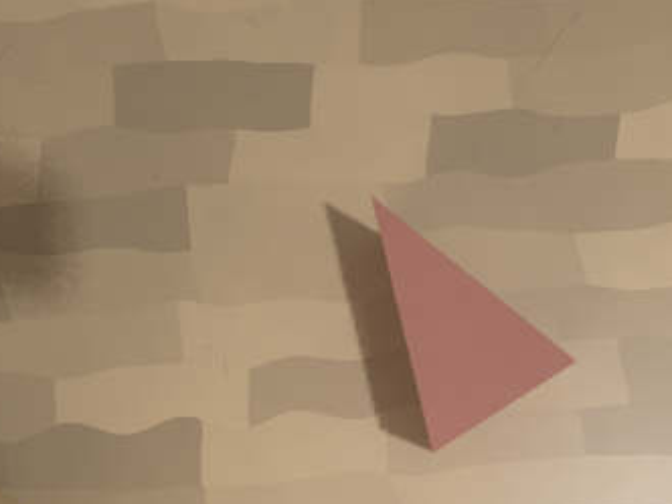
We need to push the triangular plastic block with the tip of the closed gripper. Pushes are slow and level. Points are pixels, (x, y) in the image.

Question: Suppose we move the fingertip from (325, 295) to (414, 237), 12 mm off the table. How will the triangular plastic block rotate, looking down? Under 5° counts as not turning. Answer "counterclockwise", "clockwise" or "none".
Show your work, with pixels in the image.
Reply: In the image, it goes mostly right.
The center of mass is at (458, 346).
The push's line passes above the center of mass.
Pushing right, above the center of mass, turns it clockwise.
Answer: clockwise
